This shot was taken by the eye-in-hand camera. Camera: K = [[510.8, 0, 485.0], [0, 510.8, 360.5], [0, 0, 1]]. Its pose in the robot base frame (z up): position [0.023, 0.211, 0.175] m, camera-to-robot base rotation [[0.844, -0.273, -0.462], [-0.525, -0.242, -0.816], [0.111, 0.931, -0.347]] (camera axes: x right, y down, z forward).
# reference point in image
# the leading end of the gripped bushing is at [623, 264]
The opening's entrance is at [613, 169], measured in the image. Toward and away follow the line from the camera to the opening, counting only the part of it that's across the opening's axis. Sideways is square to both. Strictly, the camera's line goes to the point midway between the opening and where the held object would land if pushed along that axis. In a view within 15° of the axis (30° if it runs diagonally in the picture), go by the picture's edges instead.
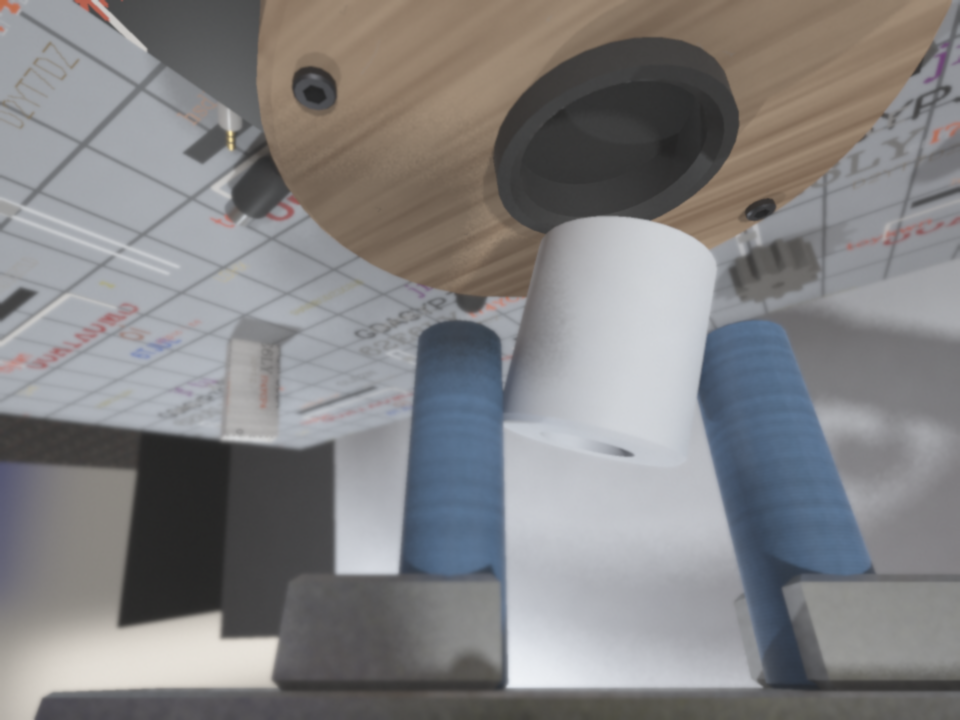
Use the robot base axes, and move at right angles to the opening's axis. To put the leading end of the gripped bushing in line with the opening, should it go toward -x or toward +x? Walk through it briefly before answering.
Move to the right ≈ 2.0 mm, along [0.98, -0.18, 0.00]
Move away from the viewer ≈ -5.0 mm, along [-0.18, -0.98, 0.00]
x: 2.0 × 0.98 + -5.0 × -0.18 = 2.9 mm
Answer: +x
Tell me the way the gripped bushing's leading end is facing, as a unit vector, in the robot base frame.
[0.36, -0.09, -0.93]
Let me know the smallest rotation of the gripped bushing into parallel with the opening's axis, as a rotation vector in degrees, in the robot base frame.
[5, 21, 0]
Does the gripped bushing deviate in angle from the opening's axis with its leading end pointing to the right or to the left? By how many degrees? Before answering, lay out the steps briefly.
Leading end at [623, 264]
30 mm back along its center line: [588, 434]
If it were straight, that would be at [664, 435]
The difference has a component of 73.5 px to the left
At about 6.61 px/mm, that's 73.5 / 6.61 = 11.1 mm
Its tail end leans asin(11.1 / 30) = 22° that way, so its leading end points to the right
Answer: Right, 22°
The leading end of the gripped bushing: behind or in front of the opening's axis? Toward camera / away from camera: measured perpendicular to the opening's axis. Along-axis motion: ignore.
Behind
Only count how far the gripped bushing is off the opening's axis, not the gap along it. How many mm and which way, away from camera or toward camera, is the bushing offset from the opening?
5.0 mm away from the camera.
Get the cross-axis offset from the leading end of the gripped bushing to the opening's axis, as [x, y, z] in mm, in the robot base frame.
[2.9, 4.6, 0.0]
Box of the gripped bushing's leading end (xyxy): [539, 216, 716, 300]
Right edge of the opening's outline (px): [710, 136]
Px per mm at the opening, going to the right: 6.1
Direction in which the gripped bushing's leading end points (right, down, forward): [0.25, -0.94, 0.23]
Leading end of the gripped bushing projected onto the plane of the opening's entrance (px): [605, 190]
